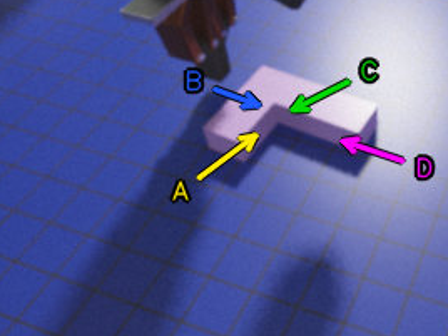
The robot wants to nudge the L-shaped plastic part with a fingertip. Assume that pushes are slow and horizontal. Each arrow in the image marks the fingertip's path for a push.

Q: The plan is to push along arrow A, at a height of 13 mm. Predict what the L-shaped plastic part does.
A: It slides along with almost no turn.

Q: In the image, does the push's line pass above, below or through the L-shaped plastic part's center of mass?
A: Through it

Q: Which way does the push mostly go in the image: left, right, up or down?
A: right

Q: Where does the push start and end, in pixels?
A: From [199, 177] to [255, 135]
